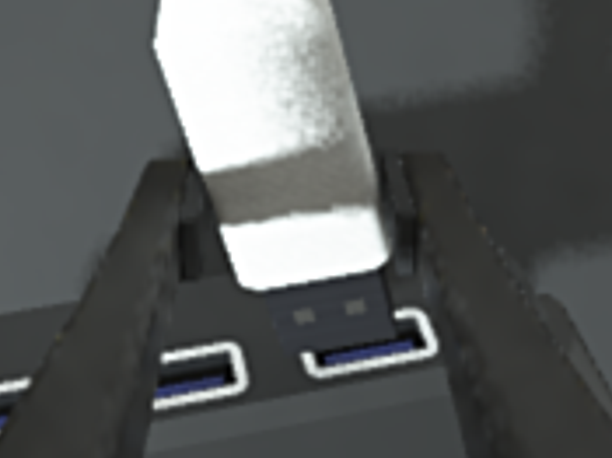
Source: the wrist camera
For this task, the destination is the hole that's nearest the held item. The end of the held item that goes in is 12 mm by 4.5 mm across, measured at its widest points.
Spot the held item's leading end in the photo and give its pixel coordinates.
(340, 331)
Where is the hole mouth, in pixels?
(367, 342)
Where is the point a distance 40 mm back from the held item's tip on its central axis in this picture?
(245, 29)
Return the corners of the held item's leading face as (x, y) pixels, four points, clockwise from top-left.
(284, 324), (394, 305), (398, 339), (284, 358)
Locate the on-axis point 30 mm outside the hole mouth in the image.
(368, 119)
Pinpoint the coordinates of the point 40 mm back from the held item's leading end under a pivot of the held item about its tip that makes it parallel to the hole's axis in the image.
(337, 9)
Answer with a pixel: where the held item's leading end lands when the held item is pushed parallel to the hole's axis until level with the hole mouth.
(340, 361)
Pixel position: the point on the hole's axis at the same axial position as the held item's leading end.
(367, 313)
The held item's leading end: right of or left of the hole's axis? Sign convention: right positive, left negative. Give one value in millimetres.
-2.9
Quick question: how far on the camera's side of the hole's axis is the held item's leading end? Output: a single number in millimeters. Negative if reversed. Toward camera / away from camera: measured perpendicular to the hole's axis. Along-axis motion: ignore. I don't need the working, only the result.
2.7
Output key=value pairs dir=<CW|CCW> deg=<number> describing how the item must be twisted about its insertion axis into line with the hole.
dir=CCW deg=11.7
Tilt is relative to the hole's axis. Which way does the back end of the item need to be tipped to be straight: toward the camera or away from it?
The back end needs to be tipped away from the camera.
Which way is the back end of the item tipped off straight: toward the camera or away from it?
The back end is tipped toward the camera.
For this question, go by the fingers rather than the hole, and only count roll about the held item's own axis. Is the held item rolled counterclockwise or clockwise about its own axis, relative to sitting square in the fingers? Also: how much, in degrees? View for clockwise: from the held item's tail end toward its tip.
Counterclockwise, 0.2°
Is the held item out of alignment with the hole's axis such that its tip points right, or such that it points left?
Right
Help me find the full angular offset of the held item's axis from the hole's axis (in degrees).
12.0°
